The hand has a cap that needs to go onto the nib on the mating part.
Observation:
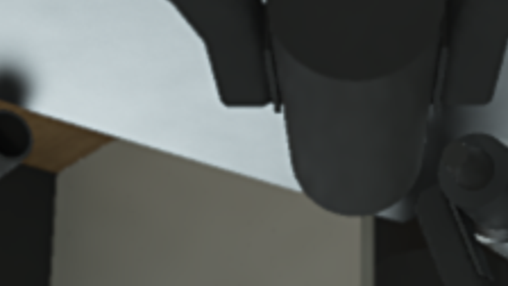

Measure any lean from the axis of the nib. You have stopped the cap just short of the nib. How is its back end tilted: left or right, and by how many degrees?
Right, 21°
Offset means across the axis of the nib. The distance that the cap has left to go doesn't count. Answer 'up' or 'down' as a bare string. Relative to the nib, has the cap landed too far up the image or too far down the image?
down
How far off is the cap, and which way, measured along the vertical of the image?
6.4 mm toward the bottom
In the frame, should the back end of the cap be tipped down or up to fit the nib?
down
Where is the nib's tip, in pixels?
[454, 154]
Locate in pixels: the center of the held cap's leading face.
[356, 153]
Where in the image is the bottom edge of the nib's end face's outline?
[454, 167]
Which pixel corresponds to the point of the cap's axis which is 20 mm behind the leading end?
[355, 96]
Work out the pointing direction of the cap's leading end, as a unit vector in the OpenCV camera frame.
[0.03, 0.15, 0.99]
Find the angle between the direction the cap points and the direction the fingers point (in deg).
0
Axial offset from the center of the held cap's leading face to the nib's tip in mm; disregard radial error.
29.2 mm
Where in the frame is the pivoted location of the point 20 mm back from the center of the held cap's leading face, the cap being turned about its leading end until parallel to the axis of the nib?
[293, 112]
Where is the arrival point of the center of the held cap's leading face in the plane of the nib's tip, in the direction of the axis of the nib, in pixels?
[427, 199]
